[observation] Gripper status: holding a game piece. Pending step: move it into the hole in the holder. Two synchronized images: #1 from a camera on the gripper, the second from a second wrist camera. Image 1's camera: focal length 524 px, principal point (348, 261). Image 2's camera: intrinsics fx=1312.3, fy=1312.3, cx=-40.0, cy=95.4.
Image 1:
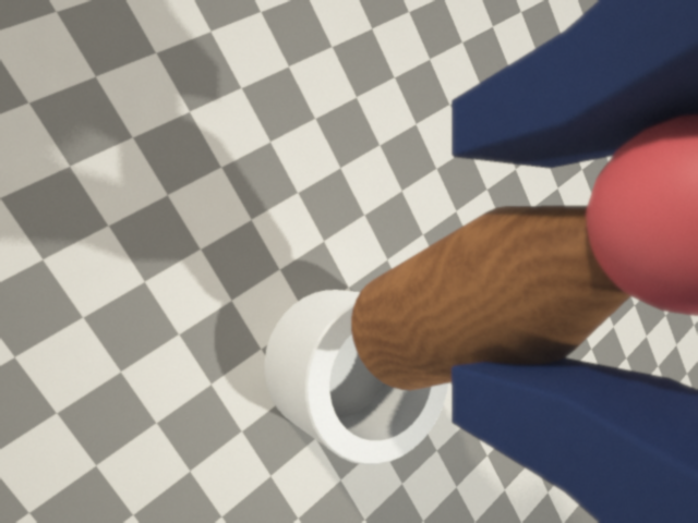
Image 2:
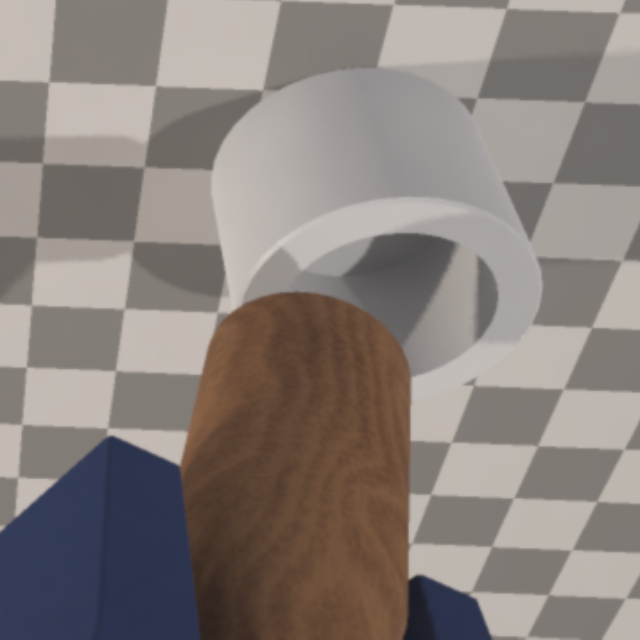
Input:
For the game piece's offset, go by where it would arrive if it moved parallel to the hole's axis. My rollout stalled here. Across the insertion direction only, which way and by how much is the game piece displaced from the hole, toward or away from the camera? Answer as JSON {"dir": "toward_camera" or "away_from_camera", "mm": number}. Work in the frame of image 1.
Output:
{"dir": "toward_camera", "mm": 6.8}
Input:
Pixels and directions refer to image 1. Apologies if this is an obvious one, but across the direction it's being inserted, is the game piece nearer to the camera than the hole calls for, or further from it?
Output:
nearer
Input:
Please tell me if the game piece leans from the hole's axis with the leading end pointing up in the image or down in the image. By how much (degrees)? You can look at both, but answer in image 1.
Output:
Down, 17°
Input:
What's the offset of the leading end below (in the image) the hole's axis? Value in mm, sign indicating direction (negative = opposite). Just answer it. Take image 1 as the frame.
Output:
-9.3
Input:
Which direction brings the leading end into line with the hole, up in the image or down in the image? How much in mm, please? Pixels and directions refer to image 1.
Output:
Down, 9.3 mm
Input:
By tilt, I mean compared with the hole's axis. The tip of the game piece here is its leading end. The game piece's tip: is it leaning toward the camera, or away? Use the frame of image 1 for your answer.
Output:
away
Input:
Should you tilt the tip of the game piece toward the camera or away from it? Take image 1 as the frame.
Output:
toward
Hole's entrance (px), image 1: (383, 379)
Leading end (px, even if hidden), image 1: (402, 330)
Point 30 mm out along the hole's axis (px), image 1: (495, 422)
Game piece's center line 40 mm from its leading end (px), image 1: (601, 253)
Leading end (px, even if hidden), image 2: (306, 372)
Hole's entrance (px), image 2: (387, 311)
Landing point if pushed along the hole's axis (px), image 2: (287, 289)
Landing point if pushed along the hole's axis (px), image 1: (368, 323)
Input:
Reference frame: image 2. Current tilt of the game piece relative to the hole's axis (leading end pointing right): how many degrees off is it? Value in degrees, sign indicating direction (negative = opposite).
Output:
11
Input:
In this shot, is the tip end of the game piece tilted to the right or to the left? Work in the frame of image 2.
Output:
It's tilted to the right.
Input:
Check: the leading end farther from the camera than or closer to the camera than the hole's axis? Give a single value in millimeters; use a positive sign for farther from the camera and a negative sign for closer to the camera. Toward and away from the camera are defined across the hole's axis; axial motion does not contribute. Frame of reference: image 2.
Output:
-6.6
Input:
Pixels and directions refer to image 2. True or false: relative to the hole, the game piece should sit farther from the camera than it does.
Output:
True
